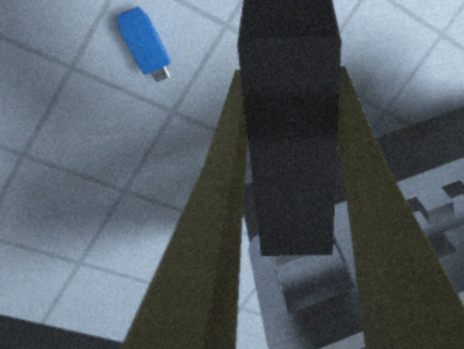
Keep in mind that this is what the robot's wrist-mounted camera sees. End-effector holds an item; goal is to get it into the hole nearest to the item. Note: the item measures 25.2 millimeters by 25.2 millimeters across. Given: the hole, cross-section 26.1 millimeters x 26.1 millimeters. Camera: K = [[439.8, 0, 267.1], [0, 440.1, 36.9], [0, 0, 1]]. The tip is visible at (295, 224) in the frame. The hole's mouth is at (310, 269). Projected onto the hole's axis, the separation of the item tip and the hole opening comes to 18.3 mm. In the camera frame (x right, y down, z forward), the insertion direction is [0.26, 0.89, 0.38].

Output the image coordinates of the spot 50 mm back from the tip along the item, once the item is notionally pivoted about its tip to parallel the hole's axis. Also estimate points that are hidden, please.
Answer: (261, 116)
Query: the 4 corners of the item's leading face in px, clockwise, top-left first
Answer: (265, 198), (324, 197), (329, 254), (263, 255)
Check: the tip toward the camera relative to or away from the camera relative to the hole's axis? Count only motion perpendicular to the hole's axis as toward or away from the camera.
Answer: away
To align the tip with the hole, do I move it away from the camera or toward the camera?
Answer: toward
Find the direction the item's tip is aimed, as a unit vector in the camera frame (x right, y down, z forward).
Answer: [0.06, 0.84, 0.54]
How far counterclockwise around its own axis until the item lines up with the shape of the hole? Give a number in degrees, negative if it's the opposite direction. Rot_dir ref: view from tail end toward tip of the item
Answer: 15
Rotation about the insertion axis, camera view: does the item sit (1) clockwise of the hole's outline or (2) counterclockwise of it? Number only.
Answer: 1
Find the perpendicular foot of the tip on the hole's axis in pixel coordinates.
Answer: (300, 234)
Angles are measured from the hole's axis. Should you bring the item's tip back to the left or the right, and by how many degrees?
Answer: The right, 9°
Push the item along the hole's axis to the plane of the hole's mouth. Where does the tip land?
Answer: (306, 258)
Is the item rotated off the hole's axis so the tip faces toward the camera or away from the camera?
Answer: away
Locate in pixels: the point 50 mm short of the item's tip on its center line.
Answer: (292, 128)
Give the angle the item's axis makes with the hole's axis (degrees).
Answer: 15°
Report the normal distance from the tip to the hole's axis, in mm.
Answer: 5 mm
